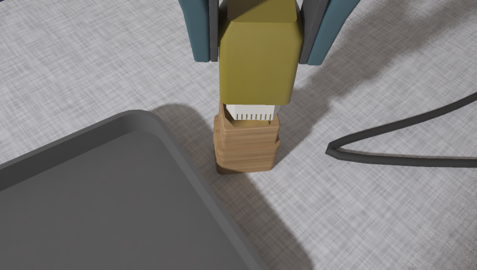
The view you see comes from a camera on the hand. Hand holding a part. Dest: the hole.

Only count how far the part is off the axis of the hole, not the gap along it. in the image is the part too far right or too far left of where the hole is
too far right

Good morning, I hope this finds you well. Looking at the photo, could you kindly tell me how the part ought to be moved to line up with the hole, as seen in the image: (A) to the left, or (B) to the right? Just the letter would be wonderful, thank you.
A

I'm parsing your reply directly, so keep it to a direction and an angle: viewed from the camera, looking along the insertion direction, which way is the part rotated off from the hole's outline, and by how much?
clockwise 8.1°

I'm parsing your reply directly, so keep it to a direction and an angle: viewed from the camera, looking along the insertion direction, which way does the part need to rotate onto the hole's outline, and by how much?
counterclockwise 8.1°

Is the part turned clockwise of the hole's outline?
Yes.

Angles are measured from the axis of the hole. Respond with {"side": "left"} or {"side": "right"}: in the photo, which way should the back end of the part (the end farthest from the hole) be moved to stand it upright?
{"side": "right"}

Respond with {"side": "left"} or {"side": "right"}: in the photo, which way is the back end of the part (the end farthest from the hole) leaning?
{"side": "left"}

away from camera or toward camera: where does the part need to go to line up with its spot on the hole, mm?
away from camera, 5.1 mm
